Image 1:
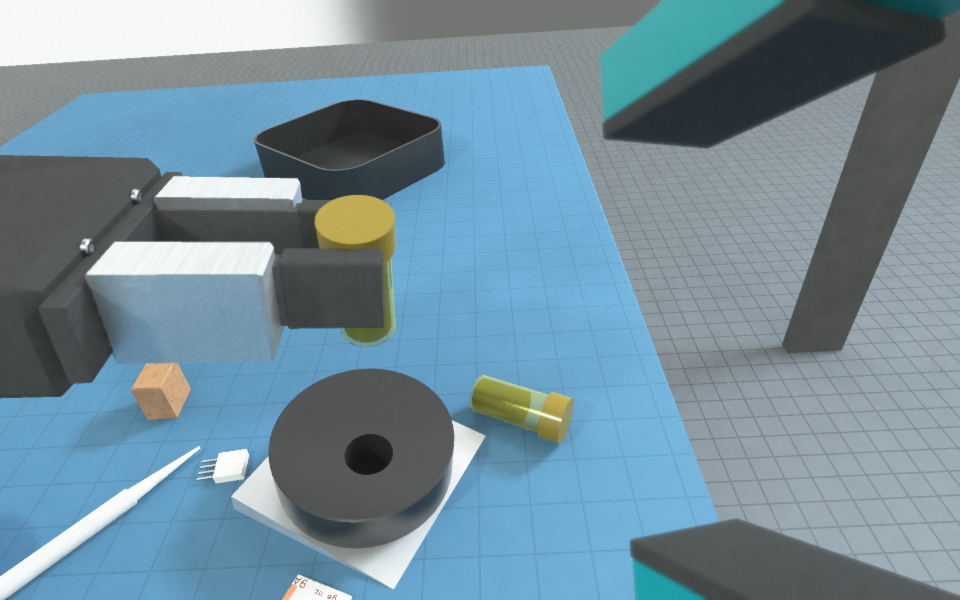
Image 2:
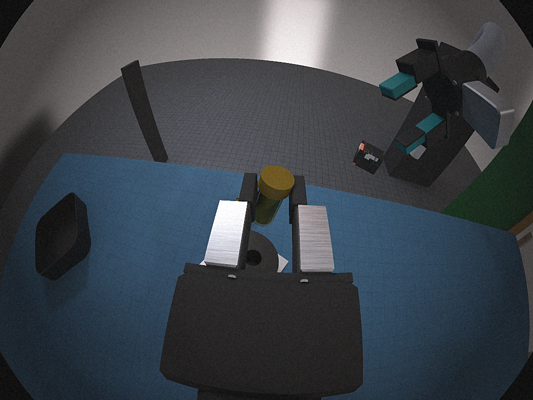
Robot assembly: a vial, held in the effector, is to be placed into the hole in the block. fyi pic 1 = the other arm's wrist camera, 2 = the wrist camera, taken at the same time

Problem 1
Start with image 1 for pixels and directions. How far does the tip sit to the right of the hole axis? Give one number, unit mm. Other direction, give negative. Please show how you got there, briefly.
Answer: Tip at [368, 327], hole at [368, 453]
Gap along the axis ≈ 78.6 mm
Pushed straight in, it lands at [377, 453]
Its miss has a component of 8.7 px to the right
Scale that way ≈ 2.27 px/mm
Offset = 8.7 / 2.27 = 3.8 mm
Answer: 3.8
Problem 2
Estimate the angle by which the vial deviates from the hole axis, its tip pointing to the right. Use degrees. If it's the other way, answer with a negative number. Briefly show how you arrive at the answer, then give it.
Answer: Tip at [368, 327]
30 mm back along its center line: [361, 266]
If it were straight, that would be at [363, 262]
The difference has a component of 2.9 px to the left
At about 3.12 px/mm, that's 2.9 / 3.12 = 0.9 mm
Its tail end leans asin(0.9 / 30) = 2° that way, so its tip points to the right
Answer: 2
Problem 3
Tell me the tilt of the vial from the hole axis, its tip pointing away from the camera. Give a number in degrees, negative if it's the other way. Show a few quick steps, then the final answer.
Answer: Tip at [368, 327]
30 mm back along its center line: [361, 266]
If it were straight, that would be at [363, 262]
The difference has a component of 4.3 px nearer to the camera
At about 1.89 px/mm, that's 4.3 / 1.89 = 2.3 mm
Its tail end leans asin(2.3 / 30) = 4° that way, so its tip points further from the camera
Answer: 4
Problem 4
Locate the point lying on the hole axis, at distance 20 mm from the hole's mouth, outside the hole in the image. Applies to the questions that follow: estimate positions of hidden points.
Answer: [366, 426]
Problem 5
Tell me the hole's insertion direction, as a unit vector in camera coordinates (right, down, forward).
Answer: [-0.07, 0.75, 0.66]
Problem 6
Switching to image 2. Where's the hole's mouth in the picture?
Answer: [252, 257]
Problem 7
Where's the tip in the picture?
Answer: [262, 217]
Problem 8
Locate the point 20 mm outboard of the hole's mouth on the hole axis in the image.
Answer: [254, 250]
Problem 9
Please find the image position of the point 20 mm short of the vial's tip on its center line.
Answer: [267, 203]
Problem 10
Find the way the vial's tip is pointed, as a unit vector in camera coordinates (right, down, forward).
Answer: [-0.23, 0.62, 0.75]
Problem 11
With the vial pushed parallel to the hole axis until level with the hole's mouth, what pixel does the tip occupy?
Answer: [253, 254]
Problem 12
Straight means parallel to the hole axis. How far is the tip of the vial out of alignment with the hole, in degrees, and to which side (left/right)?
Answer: 5 degrees, left
